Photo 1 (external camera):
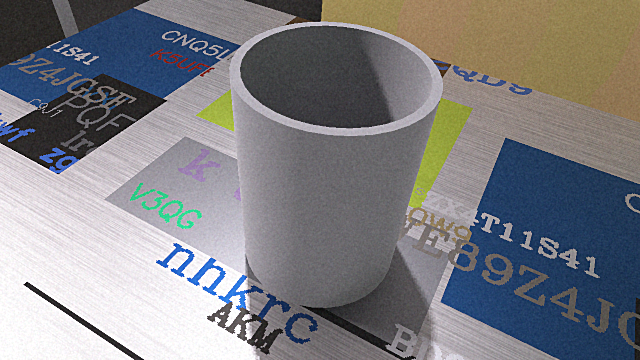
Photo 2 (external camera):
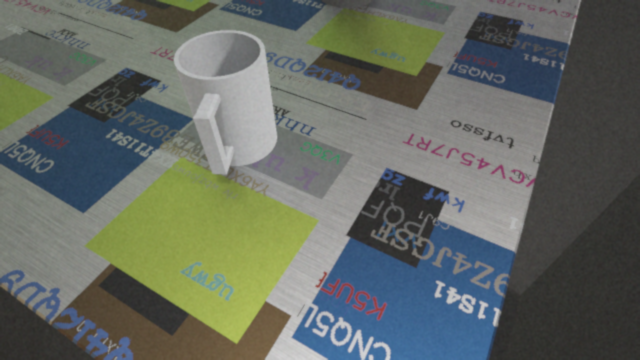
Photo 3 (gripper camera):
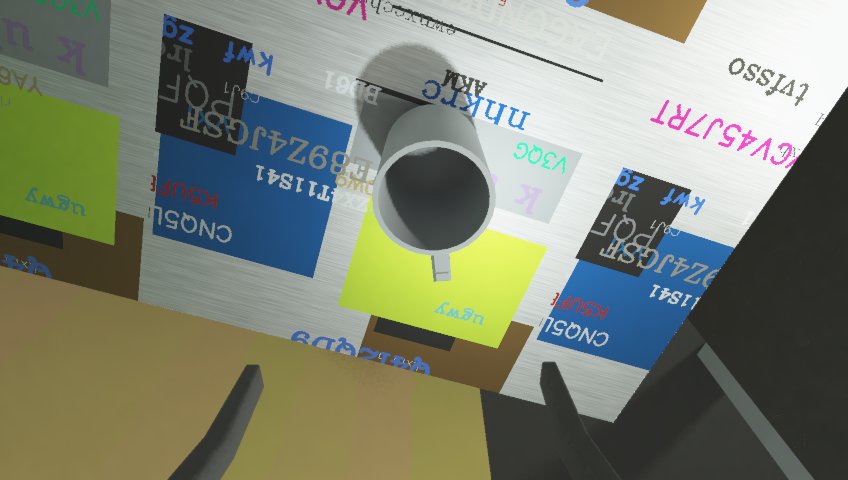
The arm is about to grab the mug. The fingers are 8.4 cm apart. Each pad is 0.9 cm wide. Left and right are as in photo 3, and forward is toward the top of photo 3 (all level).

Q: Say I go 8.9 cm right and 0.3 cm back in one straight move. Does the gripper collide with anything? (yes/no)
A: no
